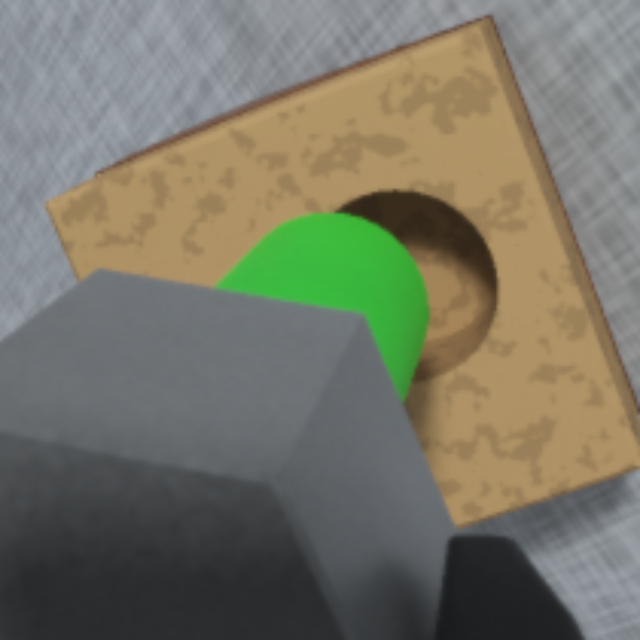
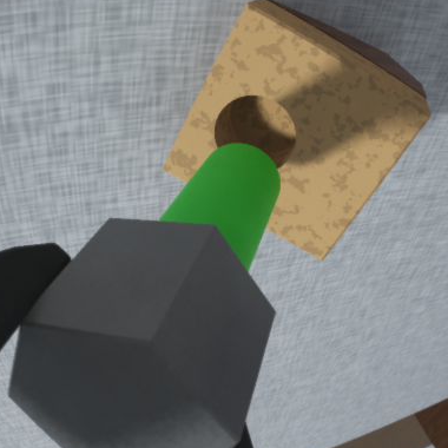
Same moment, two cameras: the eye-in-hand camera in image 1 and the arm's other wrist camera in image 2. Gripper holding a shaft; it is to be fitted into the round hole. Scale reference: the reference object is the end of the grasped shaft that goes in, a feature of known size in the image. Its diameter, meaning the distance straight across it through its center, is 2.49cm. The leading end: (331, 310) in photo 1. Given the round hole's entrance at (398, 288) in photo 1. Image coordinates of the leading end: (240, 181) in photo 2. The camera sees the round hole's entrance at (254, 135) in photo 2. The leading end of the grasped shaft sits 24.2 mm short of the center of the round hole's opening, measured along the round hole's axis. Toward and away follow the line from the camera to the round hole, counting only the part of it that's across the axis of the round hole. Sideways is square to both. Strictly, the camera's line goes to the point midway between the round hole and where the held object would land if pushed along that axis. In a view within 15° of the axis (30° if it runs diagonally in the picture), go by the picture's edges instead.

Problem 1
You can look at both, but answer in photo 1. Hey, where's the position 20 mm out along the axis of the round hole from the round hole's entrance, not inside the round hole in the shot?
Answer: (379, 327)

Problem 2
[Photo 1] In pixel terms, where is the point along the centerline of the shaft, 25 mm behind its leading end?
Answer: (291, 372)

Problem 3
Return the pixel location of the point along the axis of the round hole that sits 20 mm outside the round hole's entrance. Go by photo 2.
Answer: (240, 156)

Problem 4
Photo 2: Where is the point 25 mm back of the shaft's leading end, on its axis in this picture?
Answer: (218, 220)

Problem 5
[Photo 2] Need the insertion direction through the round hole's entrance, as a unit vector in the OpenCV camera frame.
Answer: [0.13, -0.51, 0.85]

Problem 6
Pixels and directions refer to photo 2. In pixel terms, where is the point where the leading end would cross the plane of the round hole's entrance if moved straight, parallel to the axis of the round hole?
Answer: (257, 153)

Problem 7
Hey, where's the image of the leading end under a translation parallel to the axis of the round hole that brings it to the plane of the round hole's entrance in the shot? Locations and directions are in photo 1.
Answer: (360, 264)

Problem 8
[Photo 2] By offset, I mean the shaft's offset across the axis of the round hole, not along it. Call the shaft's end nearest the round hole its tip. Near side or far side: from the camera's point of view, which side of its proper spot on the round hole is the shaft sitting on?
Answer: Far side

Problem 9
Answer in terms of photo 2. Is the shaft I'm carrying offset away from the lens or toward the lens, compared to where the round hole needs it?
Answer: It's offset away from the lens.

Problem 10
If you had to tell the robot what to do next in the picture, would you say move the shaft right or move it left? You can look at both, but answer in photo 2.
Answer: I'd say move it left.

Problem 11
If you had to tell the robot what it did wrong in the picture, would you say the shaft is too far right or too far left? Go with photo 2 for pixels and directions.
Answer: I'd say it's too far right.

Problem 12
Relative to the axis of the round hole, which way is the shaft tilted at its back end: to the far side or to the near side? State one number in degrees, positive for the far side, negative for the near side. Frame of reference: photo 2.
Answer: 0.0

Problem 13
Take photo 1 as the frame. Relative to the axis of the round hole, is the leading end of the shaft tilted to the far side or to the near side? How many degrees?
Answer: 0.0 degrees
